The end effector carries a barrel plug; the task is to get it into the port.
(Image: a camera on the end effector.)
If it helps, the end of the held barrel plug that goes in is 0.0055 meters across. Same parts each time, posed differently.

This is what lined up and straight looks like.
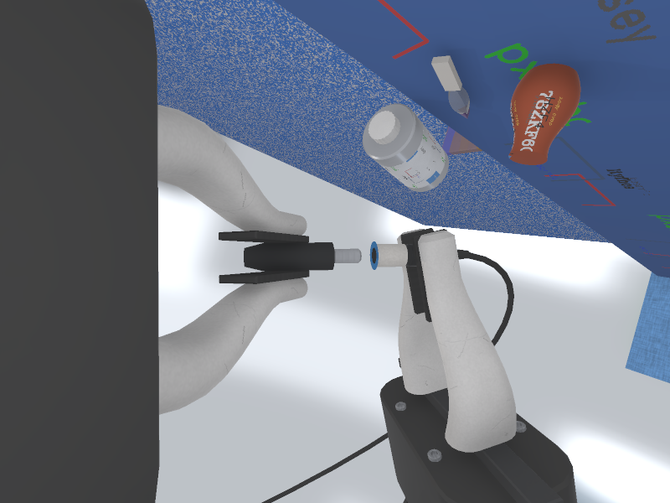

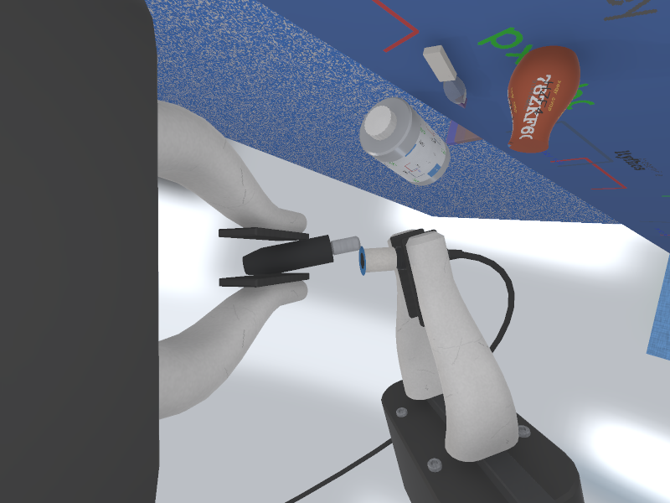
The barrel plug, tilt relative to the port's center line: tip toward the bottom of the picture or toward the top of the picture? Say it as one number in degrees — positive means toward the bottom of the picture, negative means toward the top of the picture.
-7.6

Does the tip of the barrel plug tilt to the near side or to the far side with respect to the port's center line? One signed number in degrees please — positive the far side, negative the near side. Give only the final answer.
-4.6

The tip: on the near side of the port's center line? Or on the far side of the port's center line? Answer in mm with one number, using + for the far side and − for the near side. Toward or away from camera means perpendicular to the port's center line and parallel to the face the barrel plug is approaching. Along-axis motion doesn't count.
+0.9

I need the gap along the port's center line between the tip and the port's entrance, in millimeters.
0.4

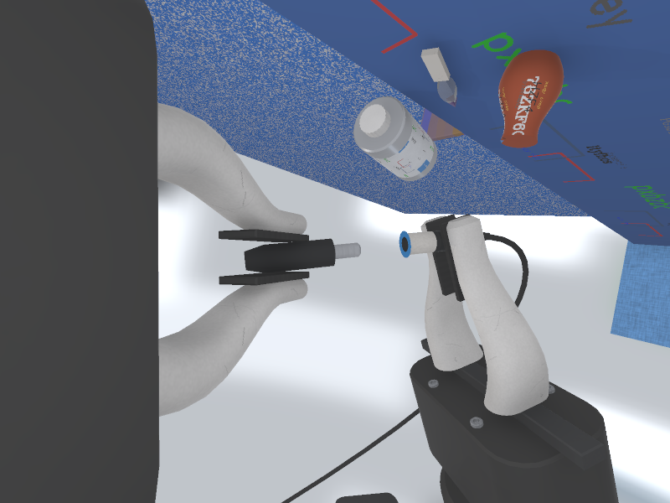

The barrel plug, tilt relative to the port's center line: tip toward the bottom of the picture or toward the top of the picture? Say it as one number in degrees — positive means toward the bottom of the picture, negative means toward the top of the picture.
0.0

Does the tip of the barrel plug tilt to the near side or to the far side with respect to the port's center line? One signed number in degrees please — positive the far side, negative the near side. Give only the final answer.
0.0

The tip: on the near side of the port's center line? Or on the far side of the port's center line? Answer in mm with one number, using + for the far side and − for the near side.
-4.1

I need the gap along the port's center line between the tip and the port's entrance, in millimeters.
20.9

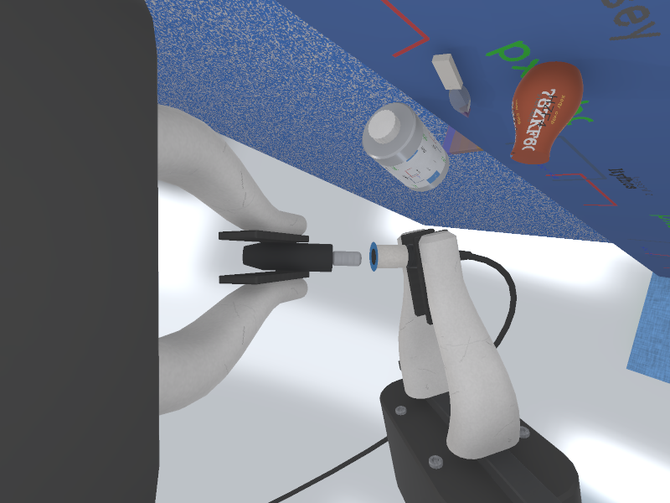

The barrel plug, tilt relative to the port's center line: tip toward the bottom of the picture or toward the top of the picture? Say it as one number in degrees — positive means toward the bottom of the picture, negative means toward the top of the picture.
+2.7

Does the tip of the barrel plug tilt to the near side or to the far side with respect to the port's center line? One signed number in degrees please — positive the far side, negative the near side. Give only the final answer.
-5.0

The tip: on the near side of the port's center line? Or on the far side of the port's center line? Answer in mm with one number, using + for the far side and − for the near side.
+1.1

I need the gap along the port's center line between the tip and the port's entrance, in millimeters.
4.8

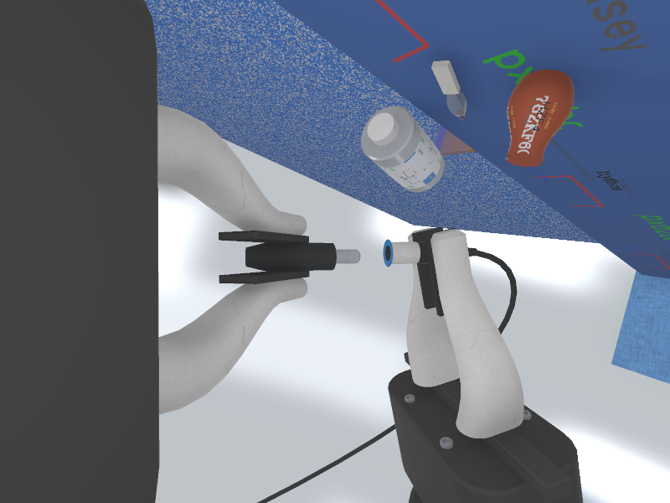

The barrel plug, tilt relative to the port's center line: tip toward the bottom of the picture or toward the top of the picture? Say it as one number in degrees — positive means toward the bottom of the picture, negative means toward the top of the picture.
+0.5

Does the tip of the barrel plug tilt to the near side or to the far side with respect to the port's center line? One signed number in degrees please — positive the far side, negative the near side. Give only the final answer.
+6.7

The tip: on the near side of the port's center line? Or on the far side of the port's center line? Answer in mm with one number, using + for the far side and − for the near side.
-0.8

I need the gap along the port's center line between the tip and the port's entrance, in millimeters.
12.6

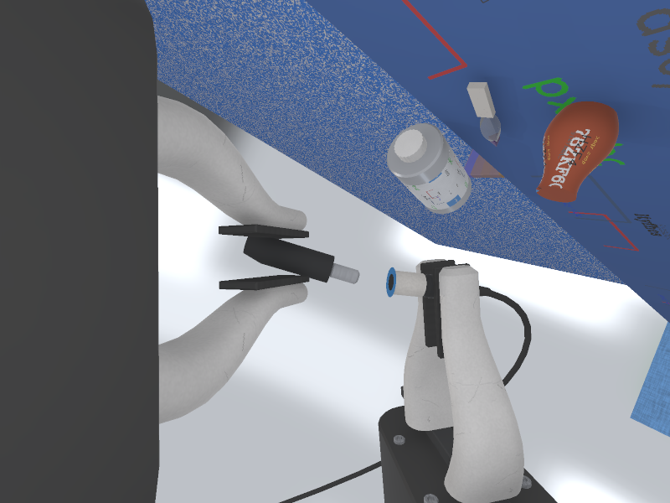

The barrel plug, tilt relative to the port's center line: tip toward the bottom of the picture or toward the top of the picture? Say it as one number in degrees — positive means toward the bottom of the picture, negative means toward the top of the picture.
+10.7

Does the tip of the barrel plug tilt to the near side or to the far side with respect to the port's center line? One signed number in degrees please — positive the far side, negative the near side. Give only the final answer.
-1.8

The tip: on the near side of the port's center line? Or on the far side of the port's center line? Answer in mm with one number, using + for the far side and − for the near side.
+4.1

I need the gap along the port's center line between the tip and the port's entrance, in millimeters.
11.8

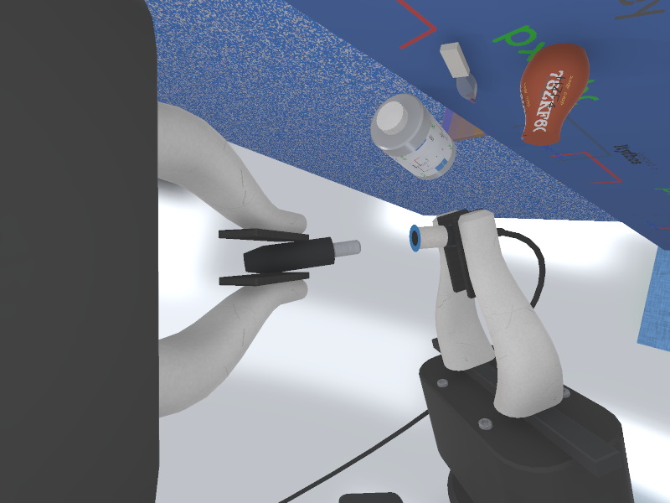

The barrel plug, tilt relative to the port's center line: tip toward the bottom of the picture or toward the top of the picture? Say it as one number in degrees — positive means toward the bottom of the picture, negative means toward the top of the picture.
-3.7

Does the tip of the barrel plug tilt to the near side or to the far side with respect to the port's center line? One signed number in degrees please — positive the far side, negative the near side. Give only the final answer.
-0.1

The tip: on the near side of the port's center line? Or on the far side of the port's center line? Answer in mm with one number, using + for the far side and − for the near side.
-2.6

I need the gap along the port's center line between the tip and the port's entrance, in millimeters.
23.8

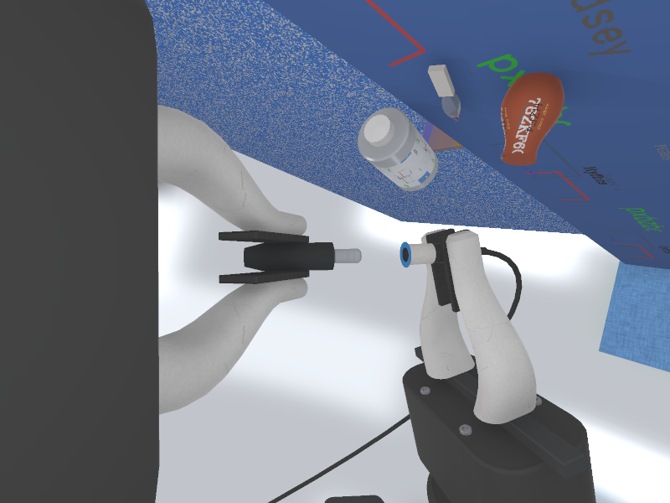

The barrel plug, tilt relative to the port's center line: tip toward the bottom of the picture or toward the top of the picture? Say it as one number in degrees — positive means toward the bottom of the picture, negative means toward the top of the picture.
+1.9

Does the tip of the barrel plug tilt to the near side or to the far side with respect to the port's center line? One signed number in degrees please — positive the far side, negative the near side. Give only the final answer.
-3.5

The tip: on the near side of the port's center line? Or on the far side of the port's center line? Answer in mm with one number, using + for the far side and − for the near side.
-10.4

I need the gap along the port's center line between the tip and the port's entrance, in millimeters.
23.8
